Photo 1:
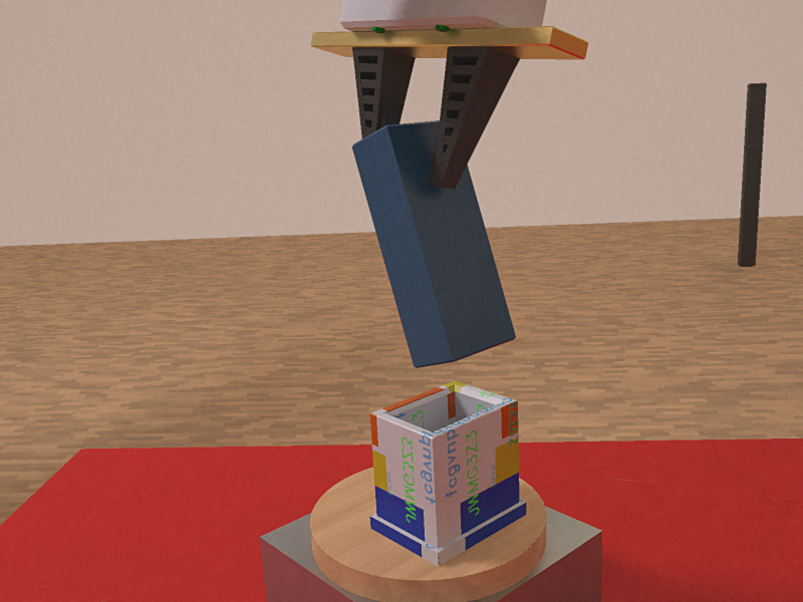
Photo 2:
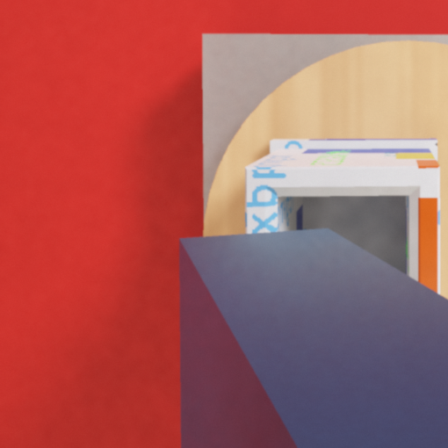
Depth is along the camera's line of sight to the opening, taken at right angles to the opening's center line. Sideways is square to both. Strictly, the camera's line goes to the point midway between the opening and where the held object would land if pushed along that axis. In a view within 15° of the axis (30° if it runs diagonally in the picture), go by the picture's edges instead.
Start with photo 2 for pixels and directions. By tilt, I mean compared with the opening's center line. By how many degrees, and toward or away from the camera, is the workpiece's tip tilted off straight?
7 degrees, away from the camera.
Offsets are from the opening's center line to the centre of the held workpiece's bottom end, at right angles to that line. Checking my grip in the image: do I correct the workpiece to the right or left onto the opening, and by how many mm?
Right, 10.8 mm
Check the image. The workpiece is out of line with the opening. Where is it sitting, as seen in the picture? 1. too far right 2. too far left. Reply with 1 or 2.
2
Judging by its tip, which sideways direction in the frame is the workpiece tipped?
Left
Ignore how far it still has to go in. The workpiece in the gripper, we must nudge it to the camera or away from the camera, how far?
To the camera, 5.2 mm.
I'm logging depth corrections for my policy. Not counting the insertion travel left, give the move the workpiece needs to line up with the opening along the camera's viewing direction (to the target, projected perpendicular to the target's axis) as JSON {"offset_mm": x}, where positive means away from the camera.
{"offset_mm": -5.2}
